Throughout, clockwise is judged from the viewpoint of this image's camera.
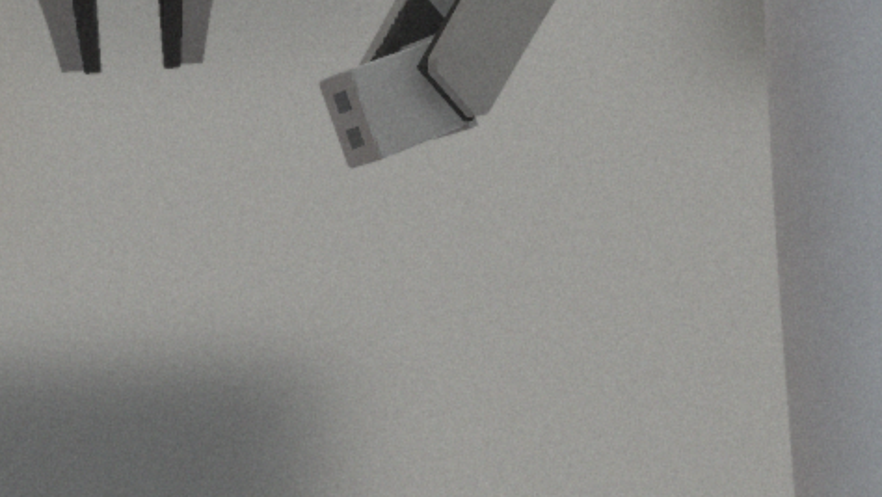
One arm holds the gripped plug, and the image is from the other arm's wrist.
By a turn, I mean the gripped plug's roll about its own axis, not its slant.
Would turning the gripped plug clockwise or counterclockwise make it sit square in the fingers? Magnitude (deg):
Clockwise, 8°
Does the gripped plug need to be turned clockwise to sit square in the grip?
Yes
